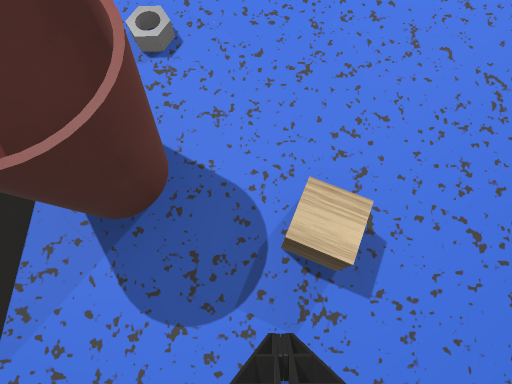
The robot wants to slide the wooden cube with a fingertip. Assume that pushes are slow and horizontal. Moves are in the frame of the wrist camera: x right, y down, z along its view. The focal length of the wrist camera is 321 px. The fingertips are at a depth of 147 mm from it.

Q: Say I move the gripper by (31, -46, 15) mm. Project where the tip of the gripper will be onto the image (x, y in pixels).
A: (339, 239)

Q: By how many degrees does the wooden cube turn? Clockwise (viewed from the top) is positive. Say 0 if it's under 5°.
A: -35

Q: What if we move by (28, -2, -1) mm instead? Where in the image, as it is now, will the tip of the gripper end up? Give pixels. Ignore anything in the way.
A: (341, 340)

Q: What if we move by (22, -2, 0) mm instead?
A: (329, 341)

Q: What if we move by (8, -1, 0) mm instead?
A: (297, 343)

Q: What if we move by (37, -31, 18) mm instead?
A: (349, 268)
